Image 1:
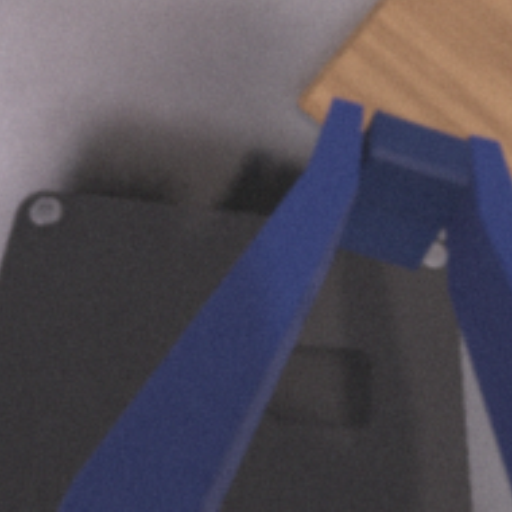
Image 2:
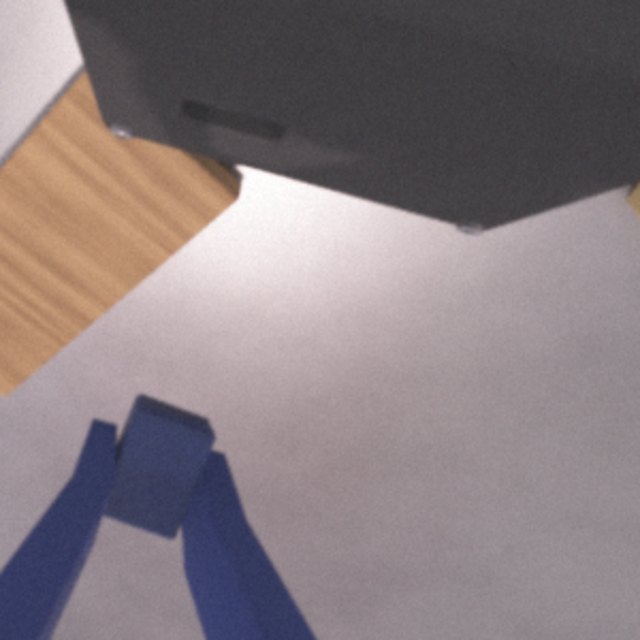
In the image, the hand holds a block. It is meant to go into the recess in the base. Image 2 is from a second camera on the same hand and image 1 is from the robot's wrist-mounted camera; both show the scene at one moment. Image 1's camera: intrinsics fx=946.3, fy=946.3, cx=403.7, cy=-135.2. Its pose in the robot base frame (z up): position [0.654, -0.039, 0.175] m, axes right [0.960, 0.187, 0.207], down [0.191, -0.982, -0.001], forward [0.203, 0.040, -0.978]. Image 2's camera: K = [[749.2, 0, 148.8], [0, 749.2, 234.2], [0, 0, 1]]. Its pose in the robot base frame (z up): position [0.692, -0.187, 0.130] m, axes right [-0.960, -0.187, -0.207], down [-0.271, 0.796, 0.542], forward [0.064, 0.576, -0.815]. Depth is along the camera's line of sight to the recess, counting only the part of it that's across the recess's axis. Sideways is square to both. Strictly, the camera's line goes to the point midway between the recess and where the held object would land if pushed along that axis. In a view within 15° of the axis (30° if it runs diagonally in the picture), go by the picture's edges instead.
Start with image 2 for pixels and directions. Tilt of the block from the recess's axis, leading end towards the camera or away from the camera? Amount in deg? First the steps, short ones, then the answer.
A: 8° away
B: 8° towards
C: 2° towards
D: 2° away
If it were straight, the block would be seen about 96° from end-on
It's seen about 104° from end-on
Its back end leans 104 - 96 = 8° away from the camera, so its leading end points towards the camera
So: B
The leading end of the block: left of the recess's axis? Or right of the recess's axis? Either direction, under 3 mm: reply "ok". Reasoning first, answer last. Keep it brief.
Leading end at (177, 411), recess at (230, 123)
Gap along the axis ≈ 52.2 mm
Pushed straight in, it lands at (255, 131)
Its miss has a component of 25.4 px right
Scale that way ≈ 5.5 px/mm
Offset = 25.4 / 5.5 = 4.6 mm
So: right
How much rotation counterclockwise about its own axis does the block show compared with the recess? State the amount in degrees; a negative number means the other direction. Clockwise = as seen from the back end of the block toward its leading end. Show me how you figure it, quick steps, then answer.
Across its leading end, its midline runs from (141, 398) to (212, 424)
Matched to the recess, that would run from (141, 396) to (212, 426)
So it's rolled about 8° clockwise
So: -8
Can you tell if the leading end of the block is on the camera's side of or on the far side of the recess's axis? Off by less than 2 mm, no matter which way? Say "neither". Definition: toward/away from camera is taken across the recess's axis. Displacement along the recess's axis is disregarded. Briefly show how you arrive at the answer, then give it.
Image 2: leading end at (177, 411), recess at (230, 123)
Image 1: leading end at (370, 236), recess at (321, 382)
Let g be the gap along the axis, d the offset away from image 2's camera, and s the offset to the right in image 2
s ≈ 4.6 mm
In image 2 it looks 50.2 mm out along the axis: 0.96 g + 0.28 d = 50.2
In image 1 it looks 19.2 mm out along the axis: 0.4 g + 0.79 d - 0.46 s = 19.2
Solving: g = 52.1 mm, d = 0.6 mm
So: neither
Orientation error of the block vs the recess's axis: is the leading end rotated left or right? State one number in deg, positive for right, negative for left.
+6
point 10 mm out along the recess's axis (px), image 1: (334, 360)
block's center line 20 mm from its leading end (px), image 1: (422, 145)
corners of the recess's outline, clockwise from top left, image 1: (271, 339), (373, 348), (373, 426), (265, 419)
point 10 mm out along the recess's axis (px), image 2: (216, 175)
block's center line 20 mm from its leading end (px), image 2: (135, 516)
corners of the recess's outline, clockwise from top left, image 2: (180, 98), (287, 127), (277, 146), (179, 120)
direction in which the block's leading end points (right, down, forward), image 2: [0.37, -0.93, -0.05]
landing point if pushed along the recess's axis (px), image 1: (296, 377)
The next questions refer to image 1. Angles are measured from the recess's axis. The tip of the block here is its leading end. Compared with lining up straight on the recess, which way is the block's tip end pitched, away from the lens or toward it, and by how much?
Toward the lens, 11°
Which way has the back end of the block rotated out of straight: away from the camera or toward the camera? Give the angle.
Away from the camera, 11°
